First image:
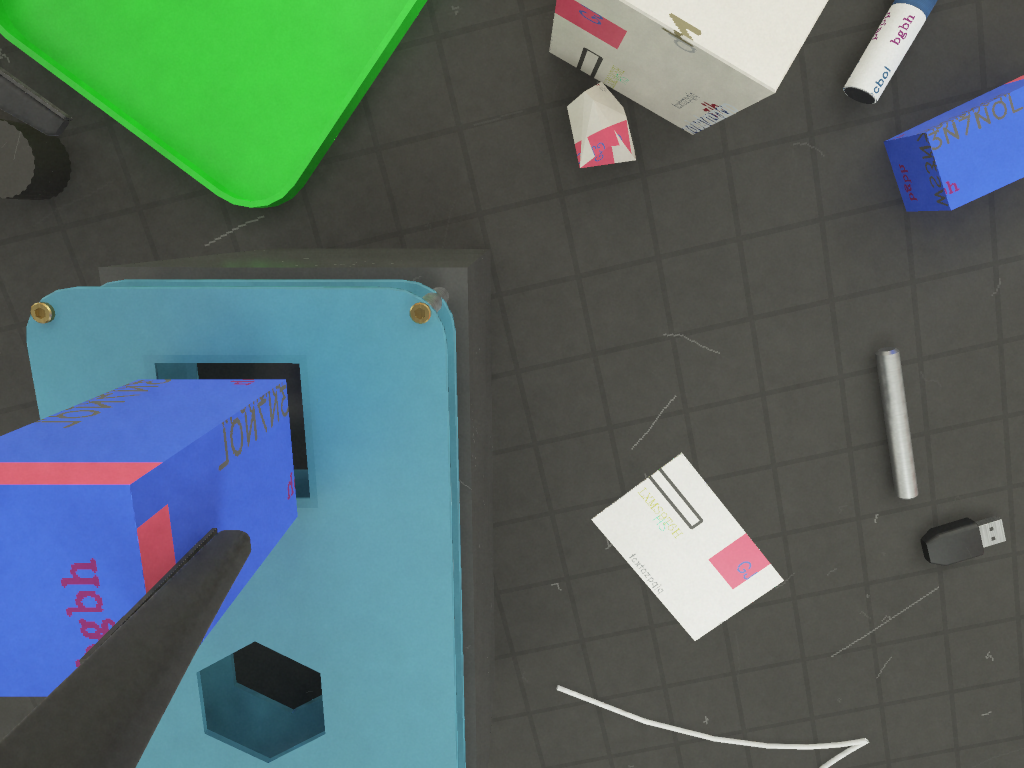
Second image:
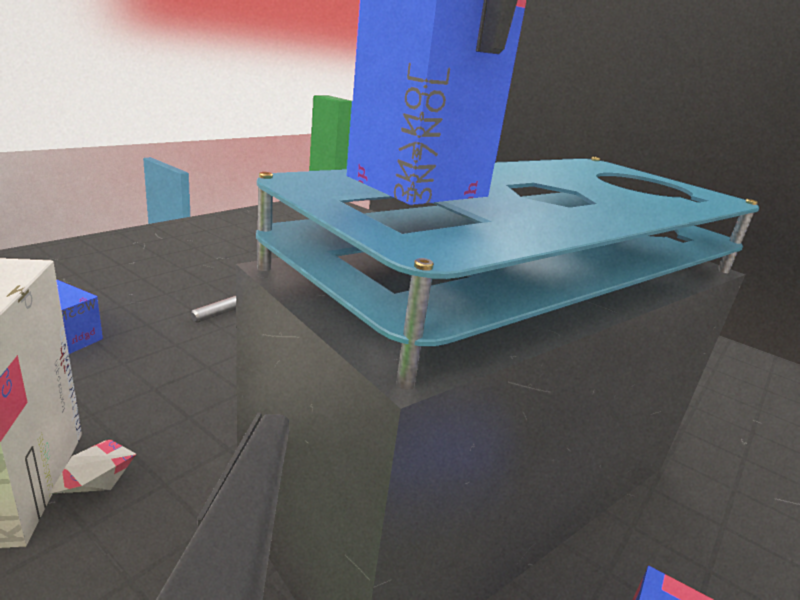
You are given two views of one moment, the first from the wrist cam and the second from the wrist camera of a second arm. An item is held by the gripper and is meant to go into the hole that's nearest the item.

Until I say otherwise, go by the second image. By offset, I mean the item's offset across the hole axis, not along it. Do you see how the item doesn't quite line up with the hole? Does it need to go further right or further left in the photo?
It needs to go further left.

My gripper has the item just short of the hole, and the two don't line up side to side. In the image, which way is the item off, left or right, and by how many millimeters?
Right, 1.0 mm

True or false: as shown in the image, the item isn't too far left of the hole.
True

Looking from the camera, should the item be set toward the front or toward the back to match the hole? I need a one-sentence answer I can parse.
It should be set toward the front.
